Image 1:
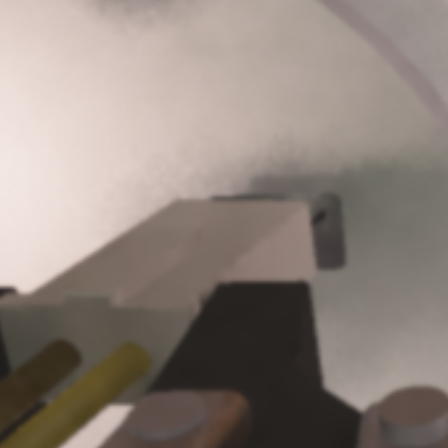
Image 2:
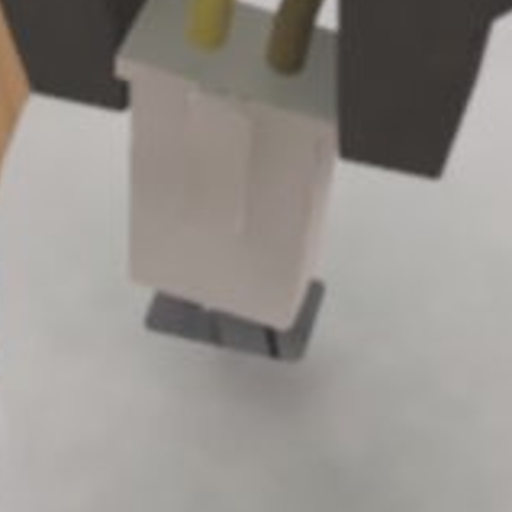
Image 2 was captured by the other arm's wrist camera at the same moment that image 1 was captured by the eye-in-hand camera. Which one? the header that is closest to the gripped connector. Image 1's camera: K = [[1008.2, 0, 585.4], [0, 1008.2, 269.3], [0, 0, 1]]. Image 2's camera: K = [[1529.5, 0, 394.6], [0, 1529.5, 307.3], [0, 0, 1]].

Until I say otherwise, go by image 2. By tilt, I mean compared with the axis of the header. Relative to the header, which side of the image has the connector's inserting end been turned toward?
Left

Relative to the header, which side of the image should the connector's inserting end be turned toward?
Right

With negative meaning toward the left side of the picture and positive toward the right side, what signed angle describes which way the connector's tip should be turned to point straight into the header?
+12°

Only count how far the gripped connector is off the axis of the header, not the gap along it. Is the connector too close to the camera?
Yes.

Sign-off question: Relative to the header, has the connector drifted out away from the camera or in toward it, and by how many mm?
In toward the camera, 1.7 mm

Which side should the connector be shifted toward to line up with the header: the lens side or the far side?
the far side

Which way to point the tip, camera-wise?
Away from the camera.

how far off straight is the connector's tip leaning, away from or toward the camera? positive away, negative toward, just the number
-2°

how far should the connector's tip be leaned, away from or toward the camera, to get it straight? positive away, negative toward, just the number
+2°
